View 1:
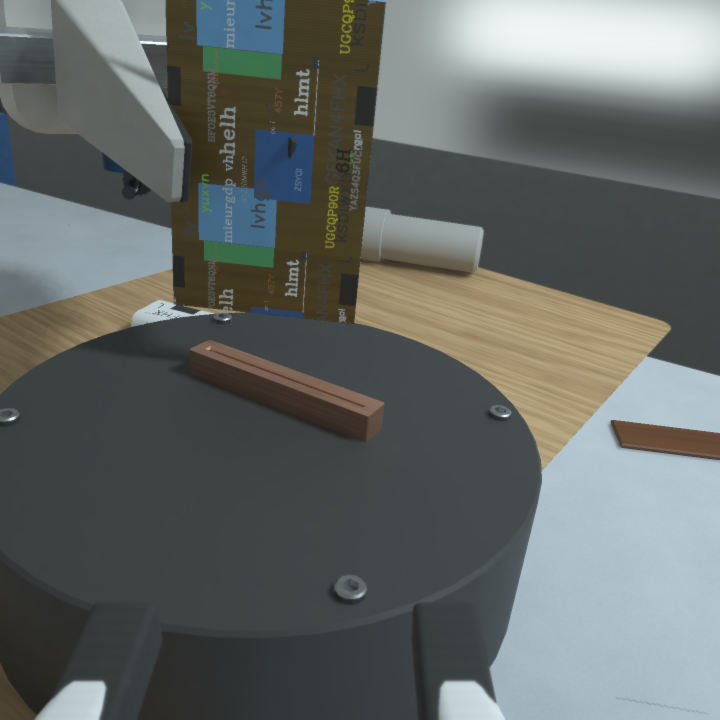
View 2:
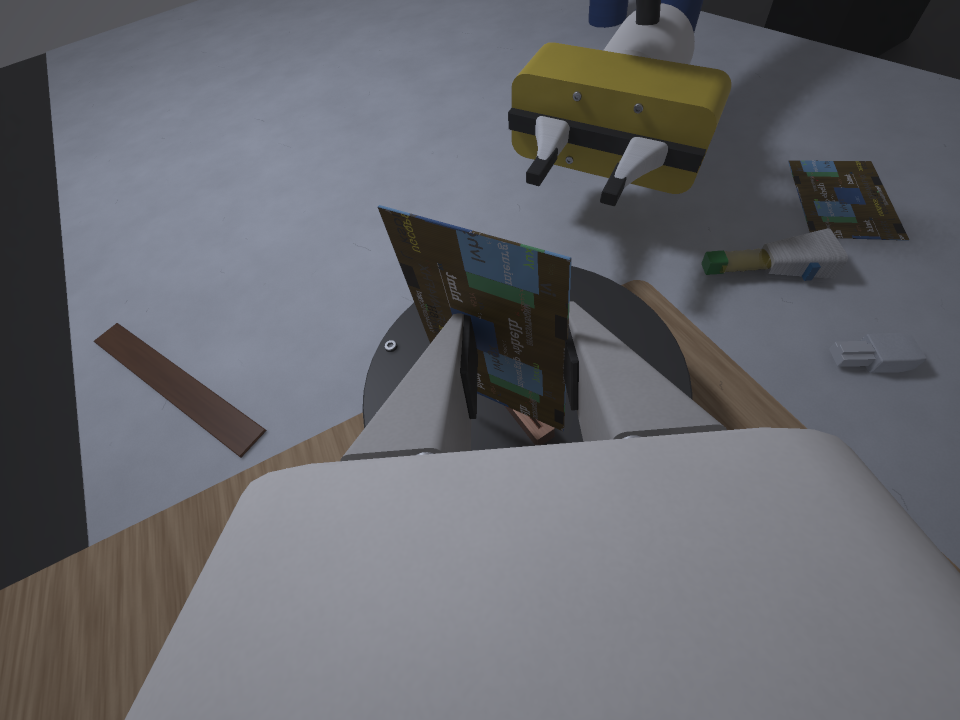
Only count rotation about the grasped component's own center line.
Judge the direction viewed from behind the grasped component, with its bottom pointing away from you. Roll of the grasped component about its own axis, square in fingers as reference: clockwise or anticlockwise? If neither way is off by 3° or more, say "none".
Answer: clockwise
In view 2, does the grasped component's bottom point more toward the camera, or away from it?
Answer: away
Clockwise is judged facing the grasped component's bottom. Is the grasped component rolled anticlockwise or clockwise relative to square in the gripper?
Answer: anticlockwise
